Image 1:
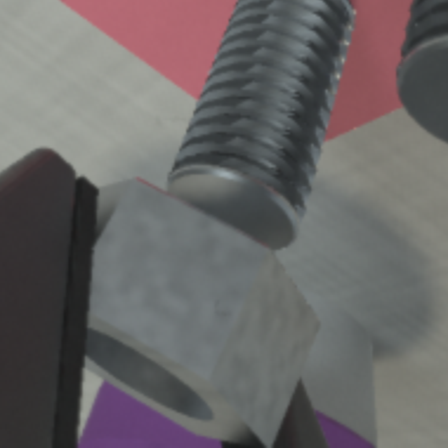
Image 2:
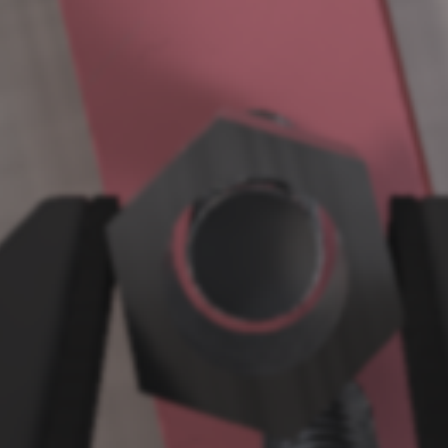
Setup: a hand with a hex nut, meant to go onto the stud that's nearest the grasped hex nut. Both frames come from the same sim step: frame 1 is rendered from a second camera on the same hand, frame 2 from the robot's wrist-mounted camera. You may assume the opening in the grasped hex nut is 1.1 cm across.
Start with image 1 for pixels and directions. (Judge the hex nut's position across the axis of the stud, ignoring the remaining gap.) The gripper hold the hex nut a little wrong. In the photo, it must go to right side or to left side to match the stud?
Right side
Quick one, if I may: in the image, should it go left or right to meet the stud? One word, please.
right
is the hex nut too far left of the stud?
yes
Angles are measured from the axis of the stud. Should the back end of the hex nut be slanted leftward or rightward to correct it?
It should be slanted rightward.
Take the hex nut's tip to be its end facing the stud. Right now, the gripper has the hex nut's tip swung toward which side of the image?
Right
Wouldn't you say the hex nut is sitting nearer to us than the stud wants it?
No
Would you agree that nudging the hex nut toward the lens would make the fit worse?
No
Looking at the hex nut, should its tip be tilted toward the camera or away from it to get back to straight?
away
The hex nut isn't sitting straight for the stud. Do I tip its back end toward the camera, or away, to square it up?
Toward
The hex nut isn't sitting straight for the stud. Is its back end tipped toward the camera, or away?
Away
